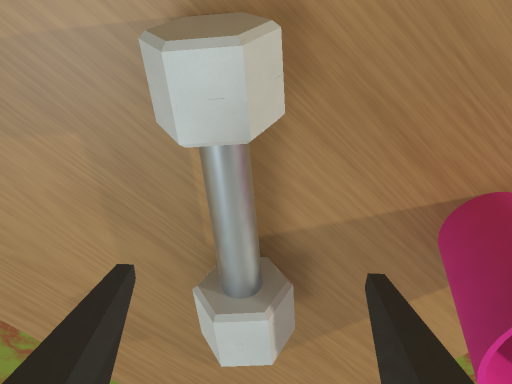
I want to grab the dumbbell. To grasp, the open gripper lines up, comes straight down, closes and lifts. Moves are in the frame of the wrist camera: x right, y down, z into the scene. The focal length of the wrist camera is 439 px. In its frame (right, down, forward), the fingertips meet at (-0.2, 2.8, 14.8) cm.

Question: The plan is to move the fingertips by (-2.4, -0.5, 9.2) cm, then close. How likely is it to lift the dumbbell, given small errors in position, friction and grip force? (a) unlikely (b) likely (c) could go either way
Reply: c

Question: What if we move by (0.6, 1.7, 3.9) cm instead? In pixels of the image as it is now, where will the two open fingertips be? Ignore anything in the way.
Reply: (173, 294) and (356, 301)
